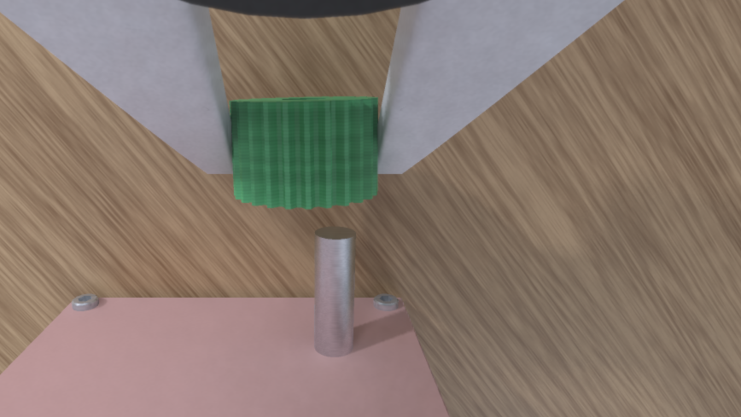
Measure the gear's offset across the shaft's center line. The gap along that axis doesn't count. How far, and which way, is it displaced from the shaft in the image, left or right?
7 mm left
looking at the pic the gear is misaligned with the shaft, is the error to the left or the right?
to the left
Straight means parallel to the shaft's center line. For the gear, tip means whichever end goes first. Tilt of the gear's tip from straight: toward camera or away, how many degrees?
Toward, 2°
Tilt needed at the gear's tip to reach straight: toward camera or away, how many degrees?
Away, 2°
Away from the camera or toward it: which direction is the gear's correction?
Away from the camera.
